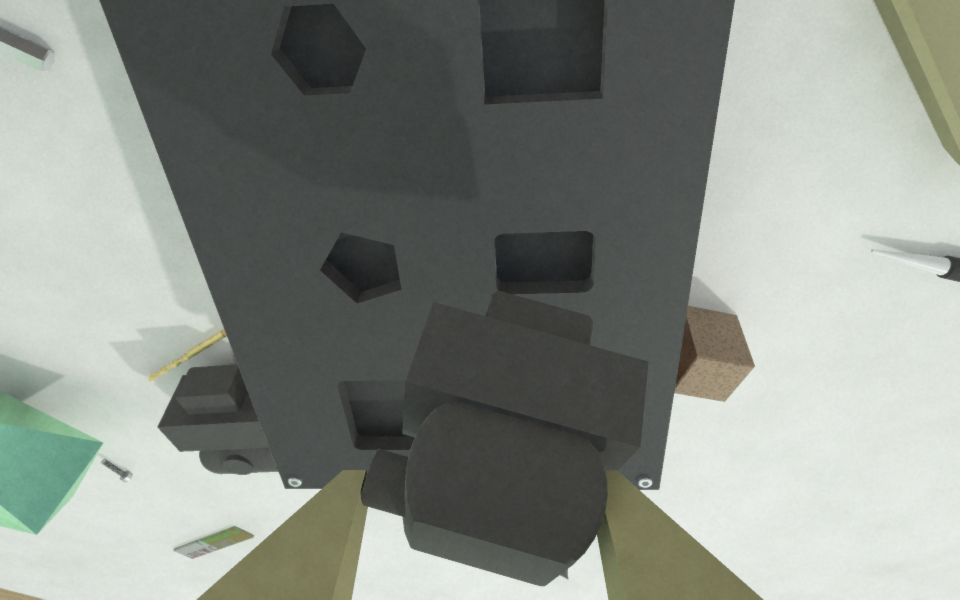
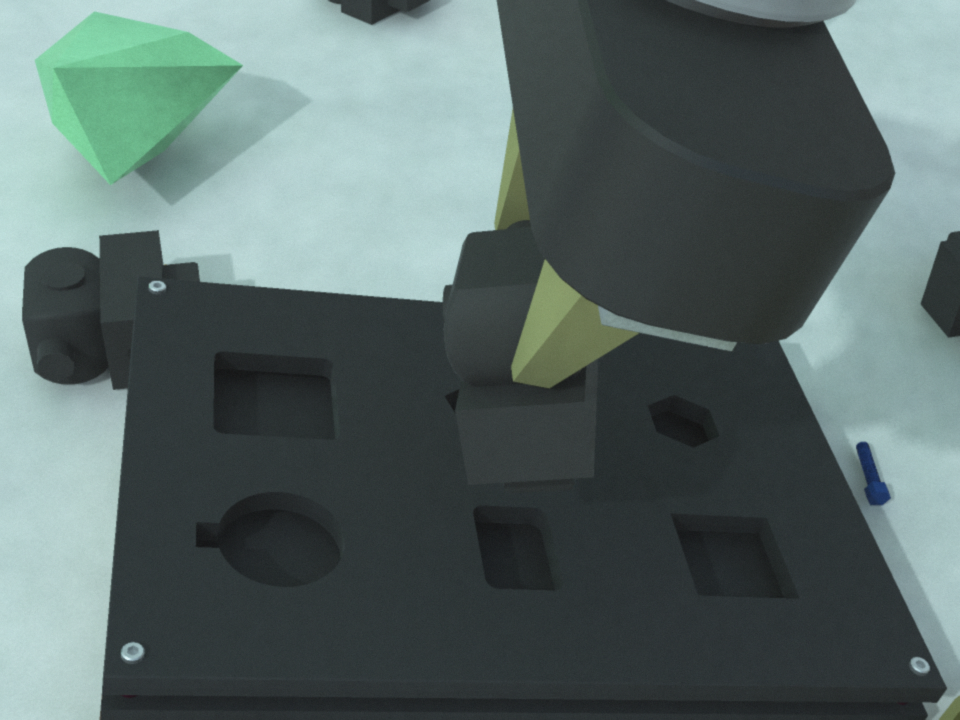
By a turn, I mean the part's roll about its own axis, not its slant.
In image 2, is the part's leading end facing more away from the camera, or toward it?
Away
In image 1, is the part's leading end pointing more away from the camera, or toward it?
Away
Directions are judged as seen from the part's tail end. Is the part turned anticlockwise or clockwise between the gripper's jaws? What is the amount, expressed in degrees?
7 degrees clockwise
